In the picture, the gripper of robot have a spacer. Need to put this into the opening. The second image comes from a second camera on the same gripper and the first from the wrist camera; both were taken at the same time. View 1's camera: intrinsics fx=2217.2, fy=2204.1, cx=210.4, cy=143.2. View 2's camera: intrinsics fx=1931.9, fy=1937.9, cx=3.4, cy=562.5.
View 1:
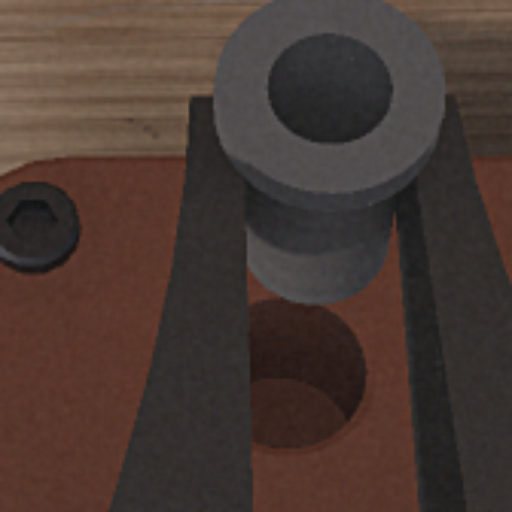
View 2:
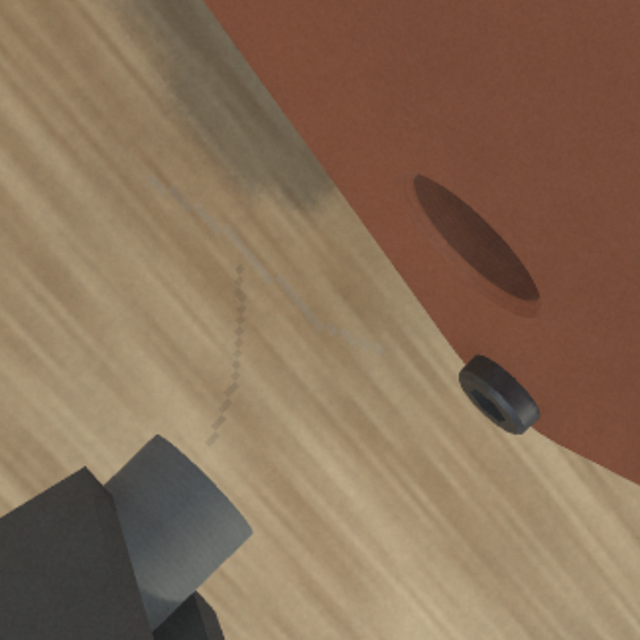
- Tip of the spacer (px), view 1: [314, 235]
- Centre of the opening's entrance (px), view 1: [286, 368]
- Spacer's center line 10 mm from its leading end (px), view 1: [323, 151]
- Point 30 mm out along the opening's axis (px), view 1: [305, 148]
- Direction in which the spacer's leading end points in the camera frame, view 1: [0.00, 0.44, 0.90]
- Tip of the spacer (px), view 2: [204, 484]
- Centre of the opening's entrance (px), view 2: [468, 245]
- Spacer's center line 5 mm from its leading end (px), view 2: [139, 547]
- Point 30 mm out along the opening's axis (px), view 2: [79, 624]
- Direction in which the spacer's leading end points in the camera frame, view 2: [0.72, -0.70, 0.01]
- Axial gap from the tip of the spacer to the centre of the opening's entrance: 19.7 mm
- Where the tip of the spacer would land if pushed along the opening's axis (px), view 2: [460, 234]
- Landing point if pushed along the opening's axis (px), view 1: [300, 368]
